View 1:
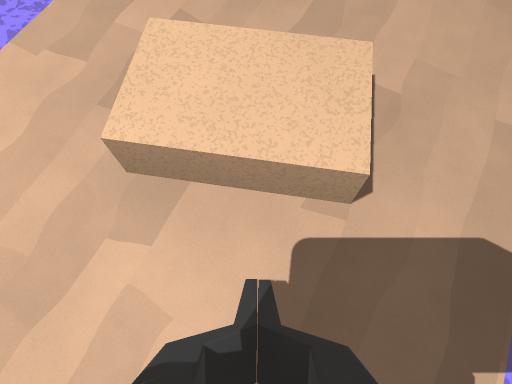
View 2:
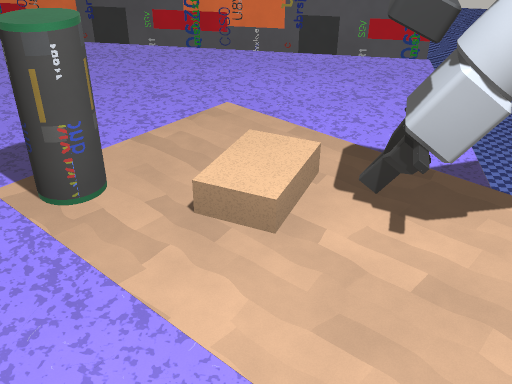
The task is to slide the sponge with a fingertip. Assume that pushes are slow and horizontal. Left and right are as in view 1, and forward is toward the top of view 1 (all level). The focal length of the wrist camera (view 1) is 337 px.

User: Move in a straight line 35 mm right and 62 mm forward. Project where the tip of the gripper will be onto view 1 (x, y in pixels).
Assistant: [343, 146]

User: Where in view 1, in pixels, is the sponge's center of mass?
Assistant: [247, 108]

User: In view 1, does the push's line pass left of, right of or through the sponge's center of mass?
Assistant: Right of it

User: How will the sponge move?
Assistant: It slides, and turns counterclockwise by about 20° (seen from above).

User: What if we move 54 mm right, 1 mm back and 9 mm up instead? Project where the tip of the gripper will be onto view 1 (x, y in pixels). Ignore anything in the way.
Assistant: [430, 304]
